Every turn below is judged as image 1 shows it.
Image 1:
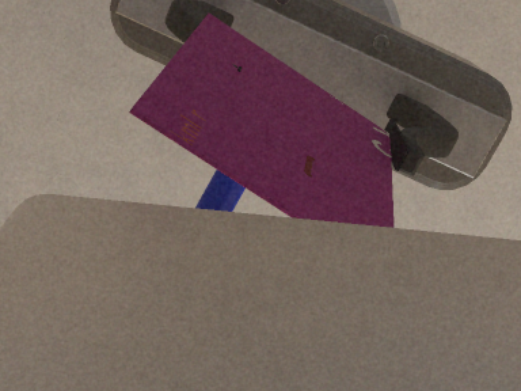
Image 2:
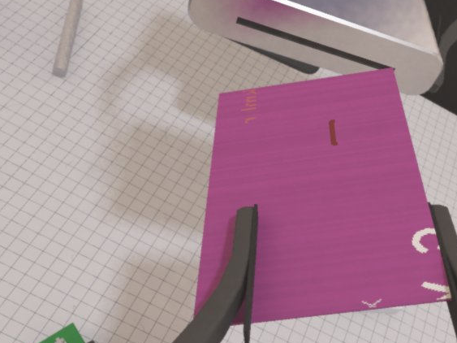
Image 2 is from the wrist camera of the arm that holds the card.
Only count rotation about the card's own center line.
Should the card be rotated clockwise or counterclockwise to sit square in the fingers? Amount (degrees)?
8° counterclockwise
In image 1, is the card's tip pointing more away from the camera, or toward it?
Toward
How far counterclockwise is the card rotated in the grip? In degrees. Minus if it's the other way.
-8
